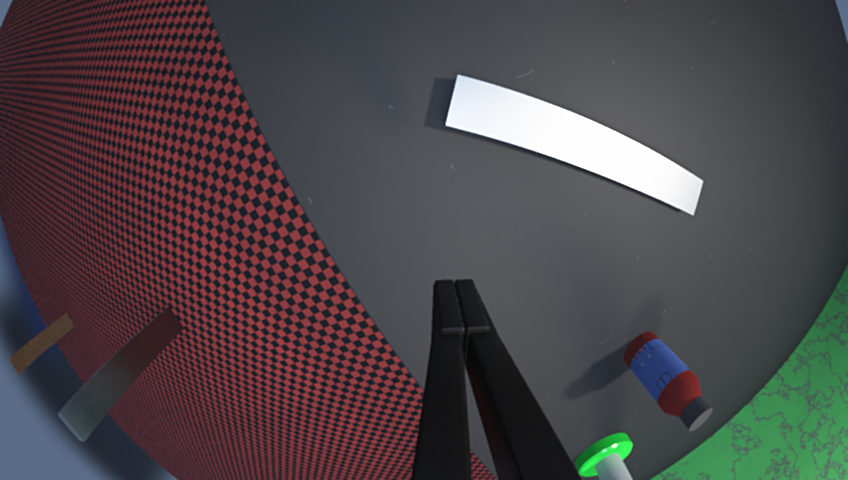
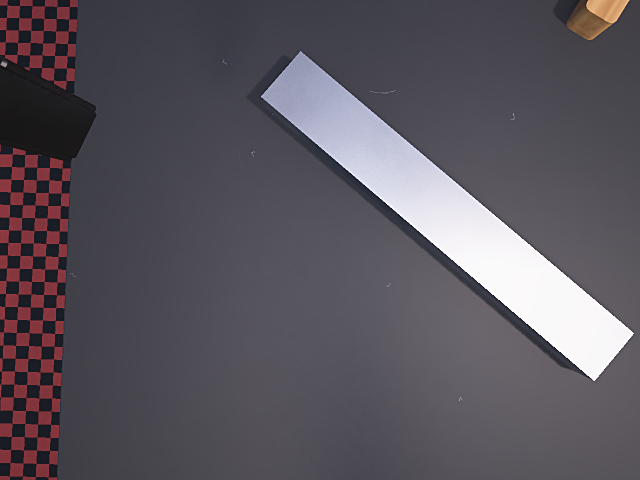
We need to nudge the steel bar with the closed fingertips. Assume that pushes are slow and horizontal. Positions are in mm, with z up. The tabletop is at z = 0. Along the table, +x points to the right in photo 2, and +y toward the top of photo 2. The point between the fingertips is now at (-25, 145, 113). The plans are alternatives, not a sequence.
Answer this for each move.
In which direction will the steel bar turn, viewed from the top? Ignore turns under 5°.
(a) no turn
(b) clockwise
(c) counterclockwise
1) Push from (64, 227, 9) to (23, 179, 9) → c
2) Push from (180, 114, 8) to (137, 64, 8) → b
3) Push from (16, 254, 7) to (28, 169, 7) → c
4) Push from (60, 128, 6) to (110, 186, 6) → b
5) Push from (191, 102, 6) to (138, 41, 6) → b
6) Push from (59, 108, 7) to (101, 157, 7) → b
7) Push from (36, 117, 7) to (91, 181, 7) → b
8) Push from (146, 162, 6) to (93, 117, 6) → b
